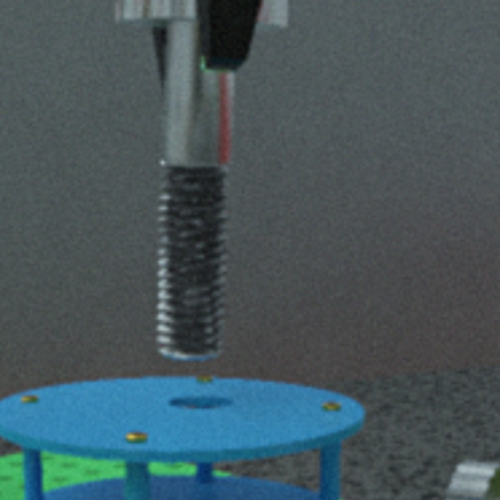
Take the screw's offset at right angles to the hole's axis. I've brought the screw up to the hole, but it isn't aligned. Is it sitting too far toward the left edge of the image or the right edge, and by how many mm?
The left edge, 3 mm

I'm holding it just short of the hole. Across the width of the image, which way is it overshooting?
To the left.

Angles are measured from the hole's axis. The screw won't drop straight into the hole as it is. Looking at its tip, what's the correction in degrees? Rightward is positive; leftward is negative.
+2°

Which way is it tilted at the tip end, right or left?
left

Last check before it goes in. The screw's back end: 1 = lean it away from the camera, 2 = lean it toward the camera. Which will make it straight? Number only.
1

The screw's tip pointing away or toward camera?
away

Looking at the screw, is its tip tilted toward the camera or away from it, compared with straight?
away
